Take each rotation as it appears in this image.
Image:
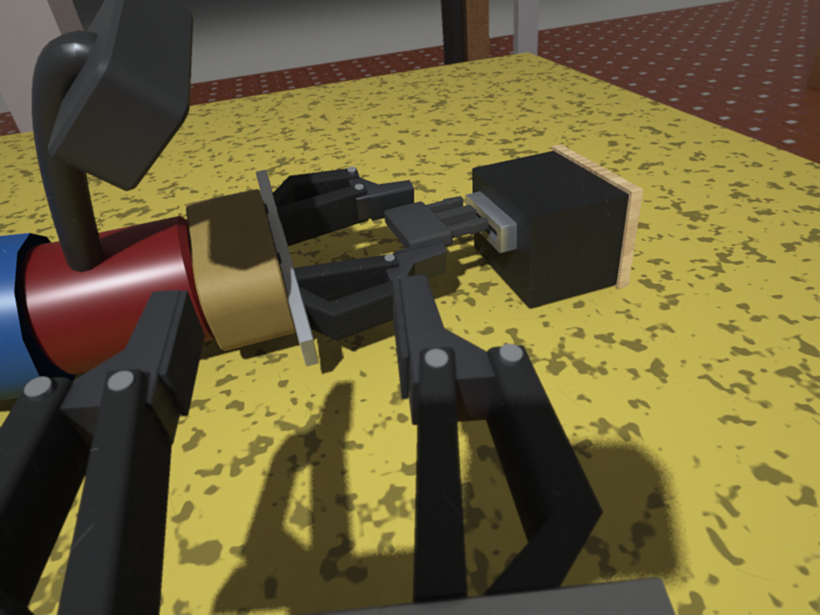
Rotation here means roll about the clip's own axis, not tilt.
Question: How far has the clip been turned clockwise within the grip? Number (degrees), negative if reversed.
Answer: -16
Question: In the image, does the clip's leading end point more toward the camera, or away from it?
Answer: Away
